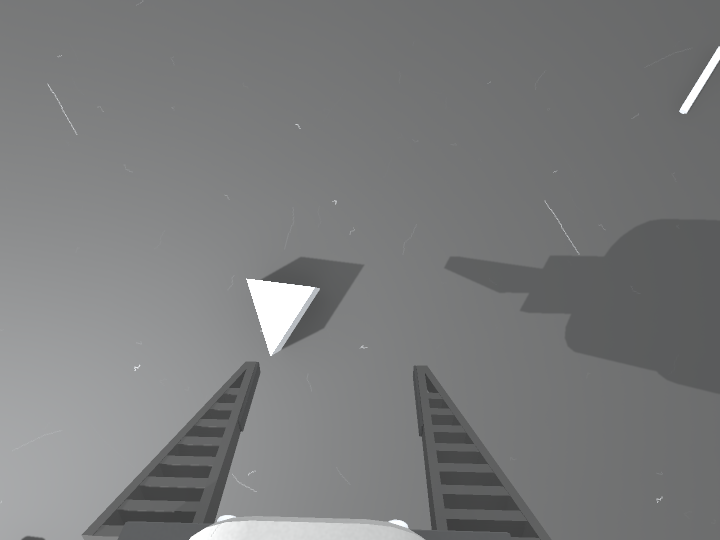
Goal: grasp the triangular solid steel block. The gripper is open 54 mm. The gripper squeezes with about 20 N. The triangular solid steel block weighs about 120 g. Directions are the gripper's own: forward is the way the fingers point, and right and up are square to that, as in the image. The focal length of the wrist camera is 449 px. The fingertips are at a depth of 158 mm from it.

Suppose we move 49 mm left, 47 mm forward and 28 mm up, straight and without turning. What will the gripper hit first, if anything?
Nothing
